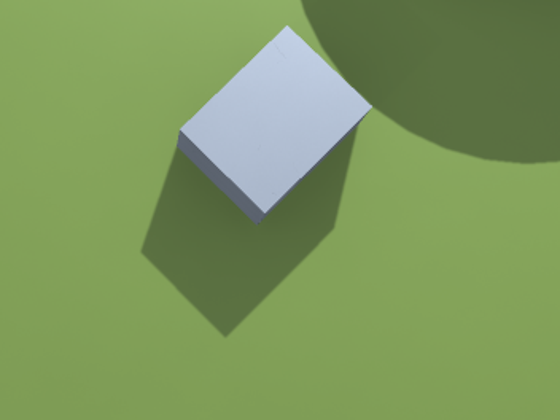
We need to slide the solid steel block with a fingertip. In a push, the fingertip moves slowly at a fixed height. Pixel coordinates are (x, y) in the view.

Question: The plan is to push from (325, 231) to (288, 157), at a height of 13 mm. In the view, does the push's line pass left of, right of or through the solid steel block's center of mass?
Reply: Through it

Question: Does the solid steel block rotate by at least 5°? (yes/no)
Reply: no
